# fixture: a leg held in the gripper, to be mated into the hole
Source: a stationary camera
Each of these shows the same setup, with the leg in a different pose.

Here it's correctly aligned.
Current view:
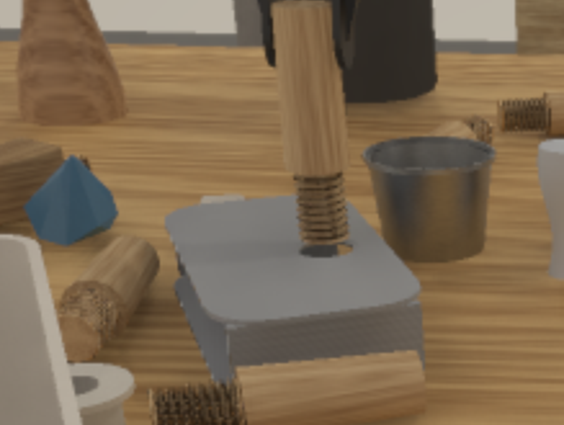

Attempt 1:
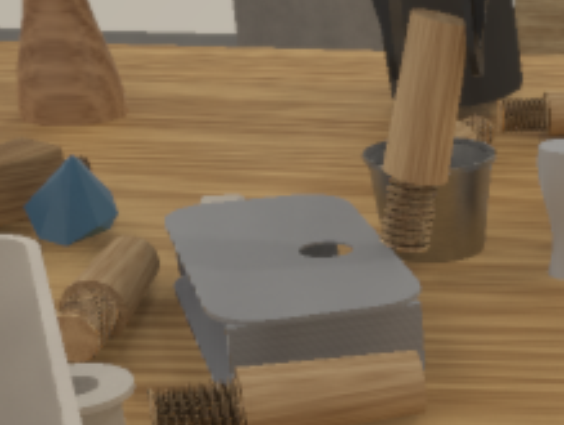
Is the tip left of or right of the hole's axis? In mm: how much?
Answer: Right, 24.4 mm

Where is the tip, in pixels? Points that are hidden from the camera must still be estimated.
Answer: (403, 244)

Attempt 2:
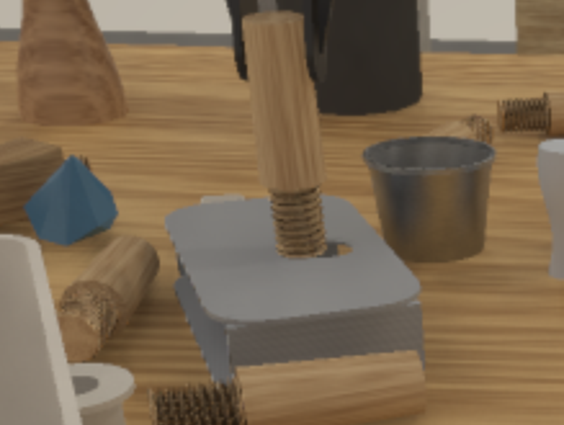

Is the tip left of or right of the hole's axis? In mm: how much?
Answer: Left, 7.3 mm

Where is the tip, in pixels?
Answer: (302, 250)

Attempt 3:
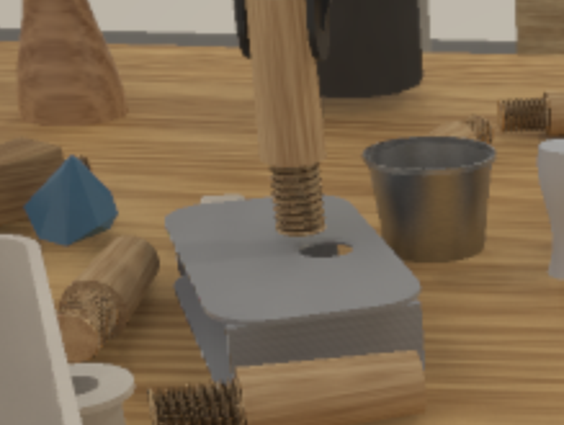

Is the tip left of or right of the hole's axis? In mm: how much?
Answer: Left, 7.1 mm

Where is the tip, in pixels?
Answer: (300, 229)
